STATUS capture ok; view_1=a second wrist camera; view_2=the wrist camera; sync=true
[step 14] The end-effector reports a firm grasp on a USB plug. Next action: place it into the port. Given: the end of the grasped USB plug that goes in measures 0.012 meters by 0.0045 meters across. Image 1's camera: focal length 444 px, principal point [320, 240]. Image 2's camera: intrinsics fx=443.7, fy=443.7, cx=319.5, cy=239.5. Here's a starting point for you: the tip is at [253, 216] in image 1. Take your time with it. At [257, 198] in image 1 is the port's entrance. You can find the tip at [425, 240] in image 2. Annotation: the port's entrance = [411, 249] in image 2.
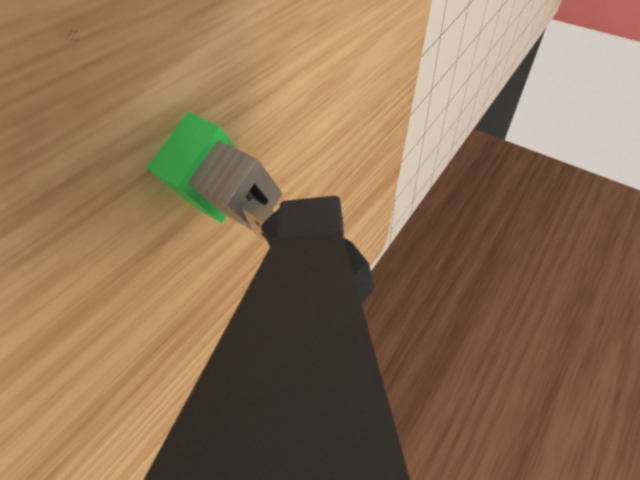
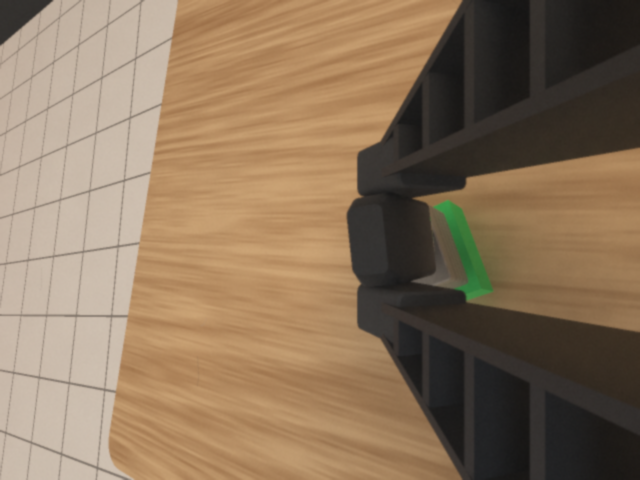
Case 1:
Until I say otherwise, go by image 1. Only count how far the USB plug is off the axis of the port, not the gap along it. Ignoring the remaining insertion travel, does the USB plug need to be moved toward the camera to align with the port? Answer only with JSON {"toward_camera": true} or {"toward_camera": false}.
{"toward_camera": false}
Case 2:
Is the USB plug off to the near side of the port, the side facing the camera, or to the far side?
near
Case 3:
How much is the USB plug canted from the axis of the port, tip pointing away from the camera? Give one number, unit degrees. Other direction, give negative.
12
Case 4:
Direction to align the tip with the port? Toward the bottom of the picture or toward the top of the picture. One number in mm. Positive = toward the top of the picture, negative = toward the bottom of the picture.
5
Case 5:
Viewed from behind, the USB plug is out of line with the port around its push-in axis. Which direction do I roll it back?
Counterclockwise
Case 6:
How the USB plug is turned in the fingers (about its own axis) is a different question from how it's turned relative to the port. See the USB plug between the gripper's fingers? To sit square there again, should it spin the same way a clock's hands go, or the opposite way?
It should spin the same way as a clock's hands, by 7°.
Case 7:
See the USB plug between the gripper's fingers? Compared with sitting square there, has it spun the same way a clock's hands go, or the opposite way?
It has spun the opposite way to a clock's hands, by 7°.
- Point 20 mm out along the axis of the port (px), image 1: [312, 227]
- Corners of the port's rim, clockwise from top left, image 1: [254, 182], [269, 200], [260, 213], [245, 196]
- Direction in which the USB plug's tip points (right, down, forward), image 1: [-0.72, -0.43, 0.55]
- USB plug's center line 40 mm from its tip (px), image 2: [370, 240]
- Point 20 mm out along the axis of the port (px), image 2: [376, 237]
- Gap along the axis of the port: 2 mm
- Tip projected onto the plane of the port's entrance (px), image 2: [428, 241]
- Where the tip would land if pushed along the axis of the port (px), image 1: [248, 213]
